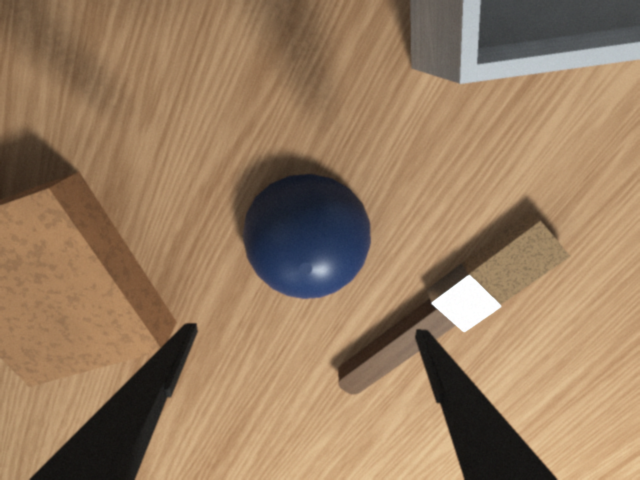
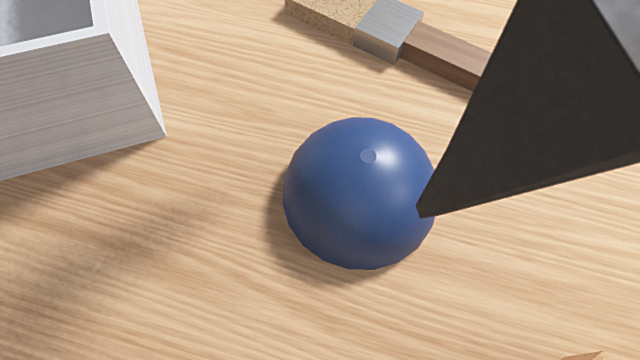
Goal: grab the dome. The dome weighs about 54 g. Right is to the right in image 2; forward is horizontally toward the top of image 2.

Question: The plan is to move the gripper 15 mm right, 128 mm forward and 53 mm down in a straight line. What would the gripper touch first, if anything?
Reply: Nothing
